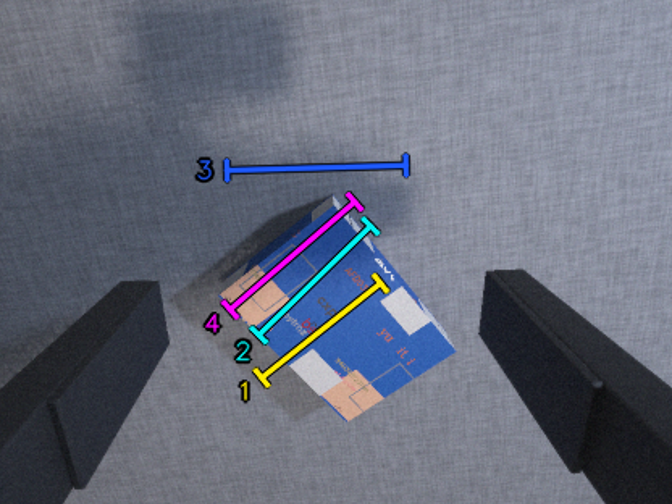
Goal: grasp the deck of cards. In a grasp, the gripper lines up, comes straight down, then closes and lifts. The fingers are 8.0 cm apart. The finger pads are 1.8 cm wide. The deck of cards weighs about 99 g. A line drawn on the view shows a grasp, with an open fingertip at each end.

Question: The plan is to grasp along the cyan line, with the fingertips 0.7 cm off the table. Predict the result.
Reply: It's held firmly, and lifts cleanly.
